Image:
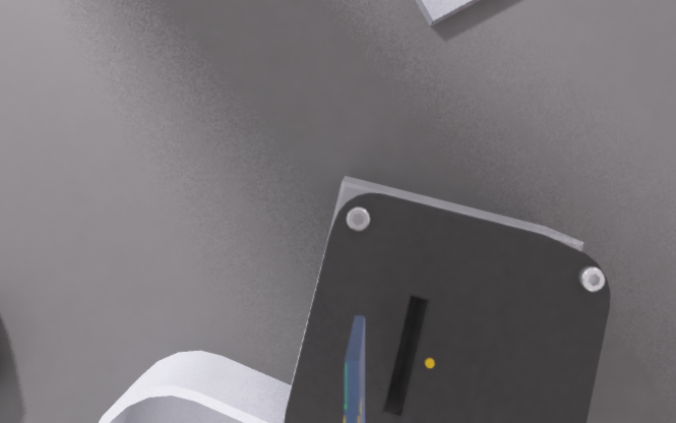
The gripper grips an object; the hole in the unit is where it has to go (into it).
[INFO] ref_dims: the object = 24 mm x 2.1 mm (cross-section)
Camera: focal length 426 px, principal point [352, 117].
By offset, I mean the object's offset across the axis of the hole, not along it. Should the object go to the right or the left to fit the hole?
It should go to the right.
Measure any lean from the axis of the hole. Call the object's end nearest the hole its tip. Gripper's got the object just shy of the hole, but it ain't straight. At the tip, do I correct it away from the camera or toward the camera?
Toward
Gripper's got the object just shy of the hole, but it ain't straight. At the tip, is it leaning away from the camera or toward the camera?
Away
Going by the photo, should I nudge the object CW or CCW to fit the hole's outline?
Nudge it 14° CW.
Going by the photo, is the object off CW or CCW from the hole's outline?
It's off 14° CCW.
